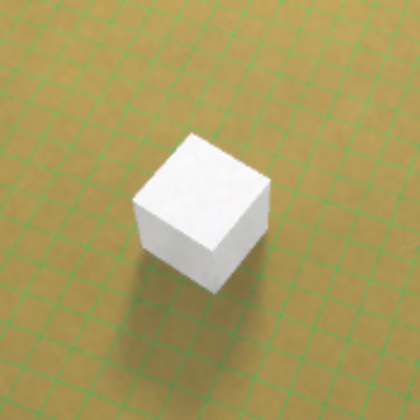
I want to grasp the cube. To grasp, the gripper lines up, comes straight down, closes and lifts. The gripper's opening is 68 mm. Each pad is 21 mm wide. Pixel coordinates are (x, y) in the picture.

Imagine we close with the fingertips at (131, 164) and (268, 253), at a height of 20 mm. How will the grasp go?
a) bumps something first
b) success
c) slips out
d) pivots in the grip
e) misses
b
